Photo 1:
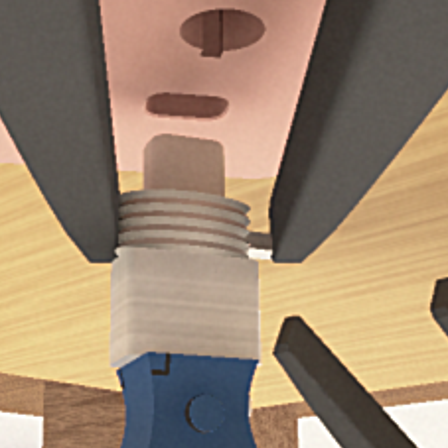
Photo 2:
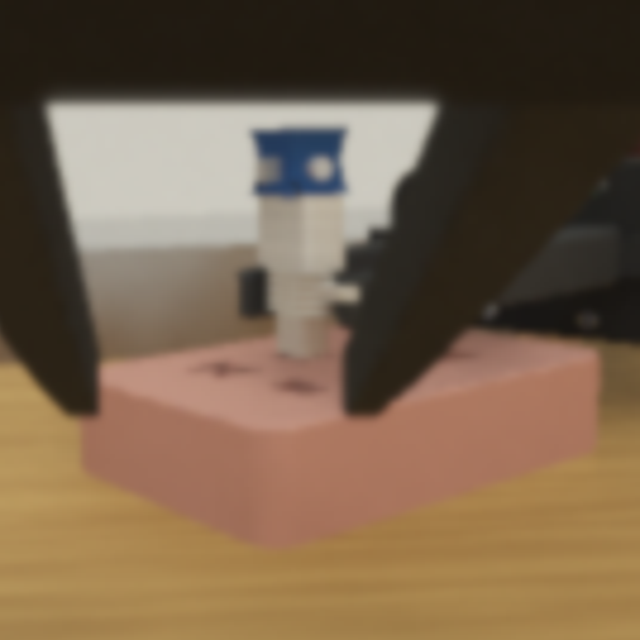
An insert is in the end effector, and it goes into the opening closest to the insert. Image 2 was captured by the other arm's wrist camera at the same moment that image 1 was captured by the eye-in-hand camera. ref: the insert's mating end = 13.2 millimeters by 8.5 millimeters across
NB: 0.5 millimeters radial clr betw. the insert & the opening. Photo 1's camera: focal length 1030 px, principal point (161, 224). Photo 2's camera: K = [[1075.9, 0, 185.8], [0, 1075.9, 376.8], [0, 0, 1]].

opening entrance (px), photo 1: (186, 107)
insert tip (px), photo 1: (183, 145)
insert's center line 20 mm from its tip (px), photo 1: (184, 258)
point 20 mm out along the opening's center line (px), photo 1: (187, 215)
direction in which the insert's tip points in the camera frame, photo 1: [0.00, -0.95, 0.32]
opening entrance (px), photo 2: (299, 386)
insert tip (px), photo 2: (301, 352)
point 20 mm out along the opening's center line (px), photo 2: (298, 304)
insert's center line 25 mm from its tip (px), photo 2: (300, 248)
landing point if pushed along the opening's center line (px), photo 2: (302, 385)
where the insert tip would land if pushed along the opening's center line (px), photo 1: (183, 103)
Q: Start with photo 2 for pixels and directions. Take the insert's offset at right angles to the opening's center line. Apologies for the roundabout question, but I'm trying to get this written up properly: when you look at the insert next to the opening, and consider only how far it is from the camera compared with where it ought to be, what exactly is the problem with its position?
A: It's too far from the camera
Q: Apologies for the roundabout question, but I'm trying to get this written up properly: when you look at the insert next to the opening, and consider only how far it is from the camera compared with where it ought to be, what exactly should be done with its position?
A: Move it closer to the camera
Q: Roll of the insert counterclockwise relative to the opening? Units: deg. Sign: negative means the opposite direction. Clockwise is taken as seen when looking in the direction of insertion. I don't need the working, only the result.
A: -10
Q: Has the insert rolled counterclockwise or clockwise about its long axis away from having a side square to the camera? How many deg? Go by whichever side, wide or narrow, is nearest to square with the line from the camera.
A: Hard to tell from this view: somewhere between 0° and 41° counterclockwise. I'd look again from closer, or from another side.
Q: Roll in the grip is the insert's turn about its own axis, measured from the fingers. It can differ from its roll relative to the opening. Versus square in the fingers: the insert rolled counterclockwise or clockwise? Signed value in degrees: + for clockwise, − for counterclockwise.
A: 20
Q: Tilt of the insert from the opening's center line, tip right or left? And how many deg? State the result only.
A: 0°
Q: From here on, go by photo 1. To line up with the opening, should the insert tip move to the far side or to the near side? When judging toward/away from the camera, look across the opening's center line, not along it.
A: far side
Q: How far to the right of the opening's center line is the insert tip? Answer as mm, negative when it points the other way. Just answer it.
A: -0.5
